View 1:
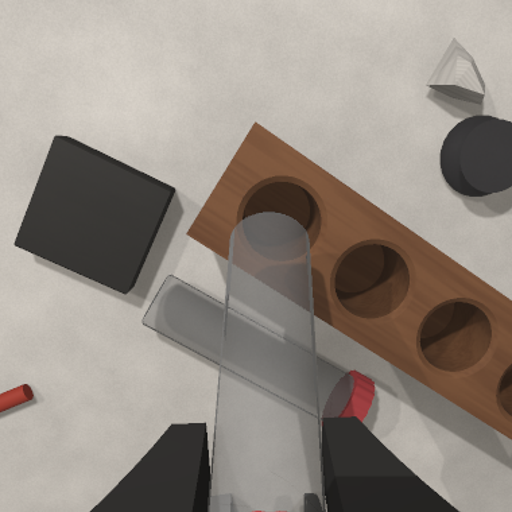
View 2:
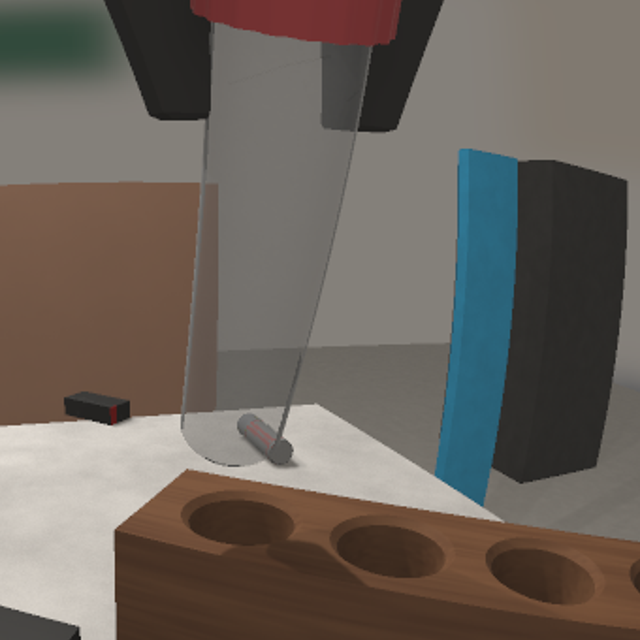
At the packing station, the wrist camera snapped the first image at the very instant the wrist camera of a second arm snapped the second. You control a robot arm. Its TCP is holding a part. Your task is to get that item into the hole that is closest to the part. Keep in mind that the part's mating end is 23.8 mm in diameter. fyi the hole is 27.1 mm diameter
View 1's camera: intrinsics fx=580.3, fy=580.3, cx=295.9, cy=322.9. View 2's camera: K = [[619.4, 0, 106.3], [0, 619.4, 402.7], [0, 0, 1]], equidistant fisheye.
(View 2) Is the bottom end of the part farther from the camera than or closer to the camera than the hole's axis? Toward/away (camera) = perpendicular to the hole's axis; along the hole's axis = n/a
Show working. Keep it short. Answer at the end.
Leading end at (231, 428), hole at (242, 515)
Gap along the axis ≈ 24.5 mm
Pushed straight in, it lands at (226, 522)
Its miss has a component of 8.0 px closer to the camera
Scale that way ≈ 1.8 px/mm
Offset = 8.0 / 1.8 = 4.4 mm
=> Closer
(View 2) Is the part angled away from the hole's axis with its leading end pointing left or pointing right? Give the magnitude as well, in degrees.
Left, 6 deg
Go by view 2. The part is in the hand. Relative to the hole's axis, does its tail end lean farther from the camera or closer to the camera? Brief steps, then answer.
If it were straight, the part would be seen about 72° from end-on
It's seen about 41° from end-on
Its tail end leans 72 - 41 = 31° closer to the camera, so its leading end points farther from the camera
=> Closer
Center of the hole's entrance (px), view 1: (282, 222)
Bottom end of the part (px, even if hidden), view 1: (269, 242)
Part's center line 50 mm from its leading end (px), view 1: (268, 375)
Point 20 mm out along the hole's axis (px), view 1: (285, 229)
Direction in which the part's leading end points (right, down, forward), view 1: [-0.02, -0.74, 0.67]
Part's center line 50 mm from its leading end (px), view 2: (263, 245)
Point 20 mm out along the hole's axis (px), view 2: (246, 440)
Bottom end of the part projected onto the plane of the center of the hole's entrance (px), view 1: (267, 232)
